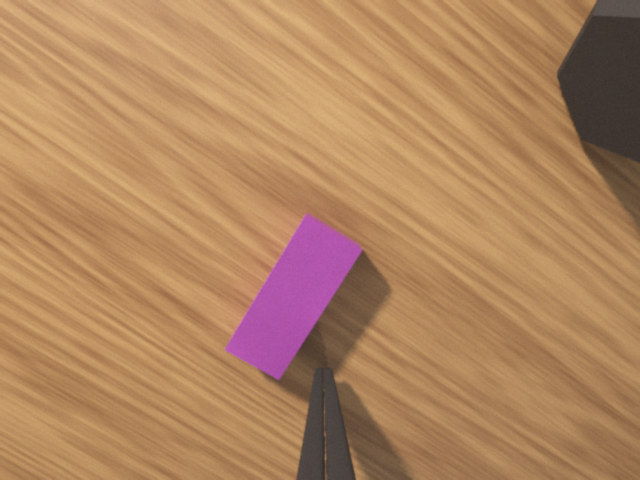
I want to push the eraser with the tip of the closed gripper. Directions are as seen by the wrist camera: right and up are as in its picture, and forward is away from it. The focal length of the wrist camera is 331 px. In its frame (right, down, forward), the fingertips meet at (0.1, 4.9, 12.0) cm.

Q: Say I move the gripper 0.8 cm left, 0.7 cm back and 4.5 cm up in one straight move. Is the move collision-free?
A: No

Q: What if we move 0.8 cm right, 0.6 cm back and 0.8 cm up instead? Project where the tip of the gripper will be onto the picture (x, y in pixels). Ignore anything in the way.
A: (346, 359)

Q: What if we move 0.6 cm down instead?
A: (323, 389)
